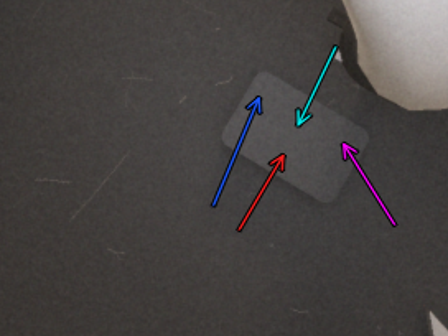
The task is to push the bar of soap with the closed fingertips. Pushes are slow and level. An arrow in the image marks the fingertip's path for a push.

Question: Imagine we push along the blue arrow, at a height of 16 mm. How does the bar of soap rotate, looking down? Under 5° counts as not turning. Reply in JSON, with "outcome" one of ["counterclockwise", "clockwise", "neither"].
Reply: {"outcome": "clockwise"}
